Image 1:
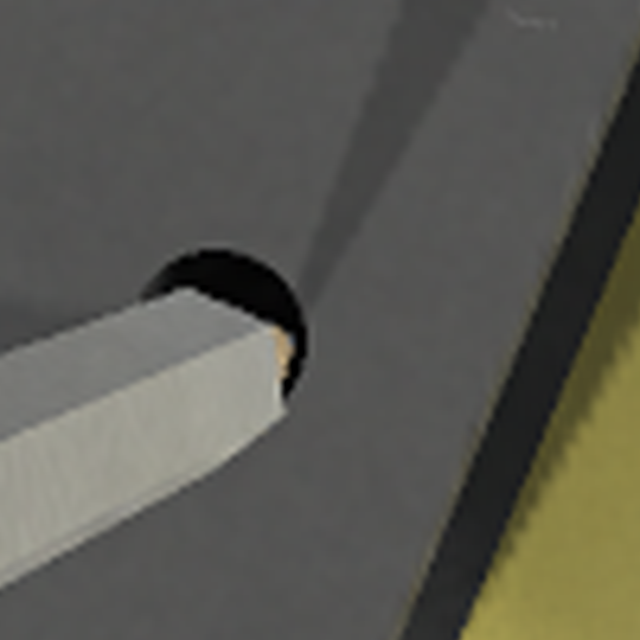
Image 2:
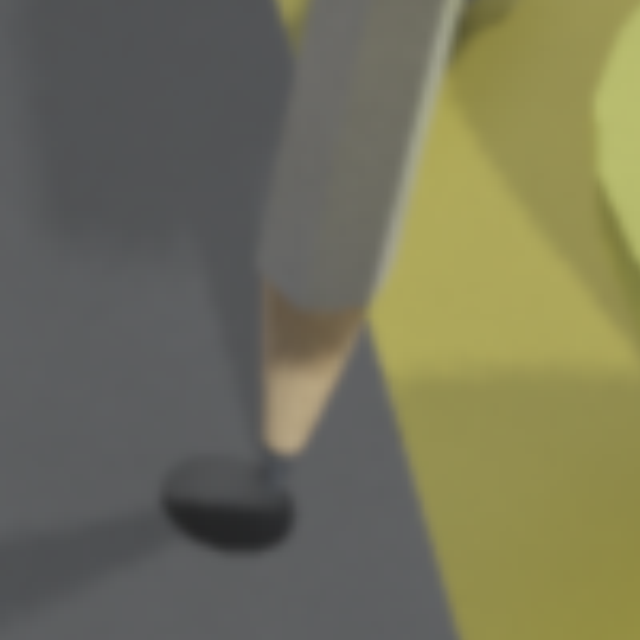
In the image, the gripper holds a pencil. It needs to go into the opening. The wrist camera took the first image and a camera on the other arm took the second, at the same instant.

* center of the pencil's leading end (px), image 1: (284, 340)
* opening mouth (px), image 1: (218, 337)
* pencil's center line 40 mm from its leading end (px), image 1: (49, 447)
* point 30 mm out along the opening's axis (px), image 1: (118, 419)
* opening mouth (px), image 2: (227, 503)
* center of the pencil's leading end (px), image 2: (271, 489)
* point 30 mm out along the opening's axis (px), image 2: (374, 55)
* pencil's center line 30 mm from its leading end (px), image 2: (373, 53)
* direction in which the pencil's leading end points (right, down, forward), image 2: [-0.08, 0.62, 0.78]
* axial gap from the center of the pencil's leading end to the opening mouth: 0.2 mm
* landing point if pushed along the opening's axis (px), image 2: (271, 492)
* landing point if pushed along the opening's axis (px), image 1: (284, 340)
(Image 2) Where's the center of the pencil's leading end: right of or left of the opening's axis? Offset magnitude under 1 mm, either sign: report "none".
right
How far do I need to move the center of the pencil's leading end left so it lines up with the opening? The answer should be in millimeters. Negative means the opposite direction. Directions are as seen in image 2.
2.0
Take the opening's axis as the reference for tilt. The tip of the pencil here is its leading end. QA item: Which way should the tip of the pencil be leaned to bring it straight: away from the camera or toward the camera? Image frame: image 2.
The tip should be leaned 4° toward the camera.
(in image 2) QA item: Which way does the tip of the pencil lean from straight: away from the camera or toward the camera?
The tip leans 4° away from the camera.
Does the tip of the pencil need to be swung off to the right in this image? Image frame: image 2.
No.
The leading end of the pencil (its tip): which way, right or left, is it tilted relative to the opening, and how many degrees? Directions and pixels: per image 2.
Right, 4°
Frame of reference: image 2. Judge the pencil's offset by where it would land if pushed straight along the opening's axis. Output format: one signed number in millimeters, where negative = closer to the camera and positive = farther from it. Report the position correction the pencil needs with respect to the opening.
-1.9
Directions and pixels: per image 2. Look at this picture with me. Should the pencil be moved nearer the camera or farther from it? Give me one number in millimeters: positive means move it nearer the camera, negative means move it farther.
+1.9 mm
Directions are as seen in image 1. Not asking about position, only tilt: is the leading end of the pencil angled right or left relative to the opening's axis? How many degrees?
right, 5°
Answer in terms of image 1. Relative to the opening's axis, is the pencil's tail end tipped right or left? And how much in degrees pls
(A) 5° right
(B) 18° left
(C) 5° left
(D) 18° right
C
